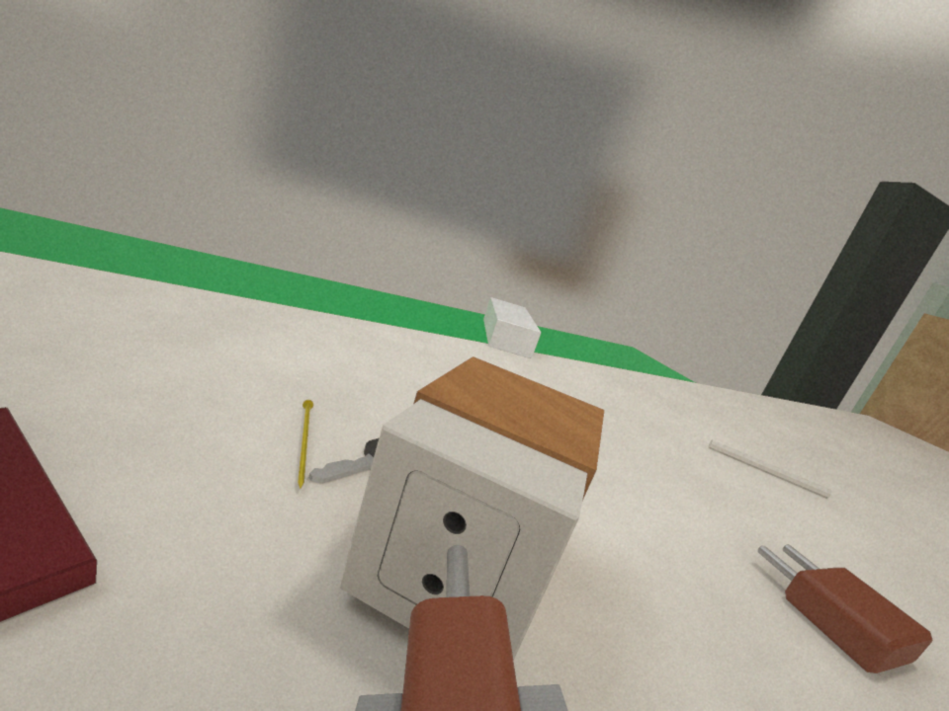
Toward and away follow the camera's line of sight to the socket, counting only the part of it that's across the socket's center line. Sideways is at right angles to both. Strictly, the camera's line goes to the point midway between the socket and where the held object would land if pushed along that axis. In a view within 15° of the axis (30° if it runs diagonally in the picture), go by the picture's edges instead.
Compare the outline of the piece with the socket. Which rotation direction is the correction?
Clockwise

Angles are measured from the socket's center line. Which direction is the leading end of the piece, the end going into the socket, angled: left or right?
left

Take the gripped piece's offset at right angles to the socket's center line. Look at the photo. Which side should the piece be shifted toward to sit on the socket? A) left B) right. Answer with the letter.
A
